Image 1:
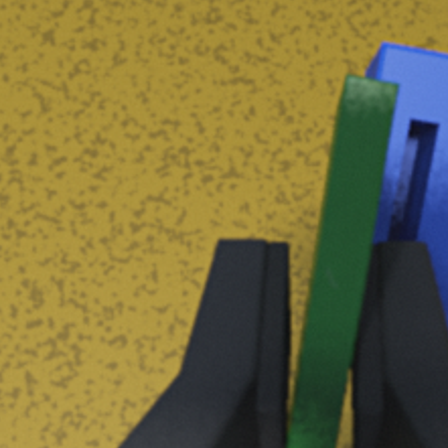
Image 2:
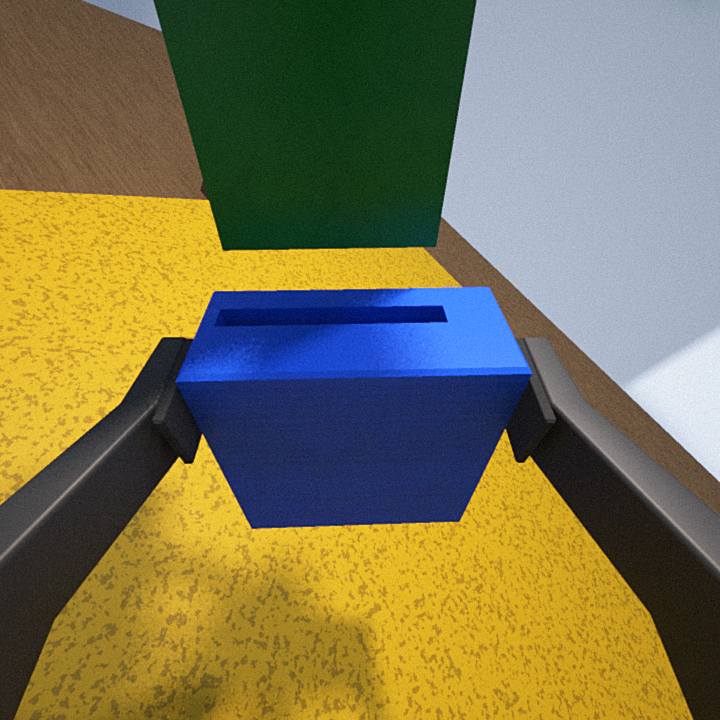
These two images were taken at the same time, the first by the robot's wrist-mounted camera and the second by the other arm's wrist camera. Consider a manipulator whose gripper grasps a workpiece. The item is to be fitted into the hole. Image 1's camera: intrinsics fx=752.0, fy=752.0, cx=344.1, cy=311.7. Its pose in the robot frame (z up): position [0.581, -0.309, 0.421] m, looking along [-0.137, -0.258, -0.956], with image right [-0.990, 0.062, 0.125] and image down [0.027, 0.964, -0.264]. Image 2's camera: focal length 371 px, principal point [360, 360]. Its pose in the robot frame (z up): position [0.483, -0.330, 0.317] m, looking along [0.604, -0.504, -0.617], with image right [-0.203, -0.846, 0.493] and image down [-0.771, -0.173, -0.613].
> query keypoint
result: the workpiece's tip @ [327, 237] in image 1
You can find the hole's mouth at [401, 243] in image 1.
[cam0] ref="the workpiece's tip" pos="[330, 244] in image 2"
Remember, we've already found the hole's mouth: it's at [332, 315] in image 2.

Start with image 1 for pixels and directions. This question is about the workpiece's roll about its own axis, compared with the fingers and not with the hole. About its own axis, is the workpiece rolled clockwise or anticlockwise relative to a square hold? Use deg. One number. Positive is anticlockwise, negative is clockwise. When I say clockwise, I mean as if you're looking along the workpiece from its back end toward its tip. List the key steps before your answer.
Across its tip, its midline runs from [316, 235] to [339, 239]
Square in the fingers, that would run from [316, 237] to [339, 237]
So it's rolled about 8° clockwise
Answer: -8
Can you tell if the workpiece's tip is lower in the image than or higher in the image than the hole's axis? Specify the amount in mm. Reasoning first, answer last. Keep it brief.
Tip at [327, 237], hole at [401, 243]
Gap along the axis ≈ 9.4 mm
Pushed straight in, it lands at [327, 231]
Its miss has a component of 11.8 px toward the top of the picture
Scale that way ≈ 4.51 px/mm
Offset = 11.8 / 4.51 = 2.6 mm
Answer: higher, 2.6 mm
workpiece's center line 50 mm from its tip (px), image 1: [327, 283]
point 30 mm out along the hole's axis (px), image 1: [416, 266]
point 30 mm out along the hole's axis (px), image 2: [324, 181]
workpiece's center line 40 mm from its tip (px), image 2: [319, 28]
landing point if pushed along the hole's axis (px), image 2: [332, 277]
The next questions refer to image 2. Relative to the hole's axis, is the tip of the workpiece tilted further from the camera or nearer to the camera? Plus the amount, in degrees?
0°
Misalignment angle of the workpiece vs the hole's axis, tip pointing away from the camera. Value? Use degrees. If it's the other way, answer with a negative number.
0
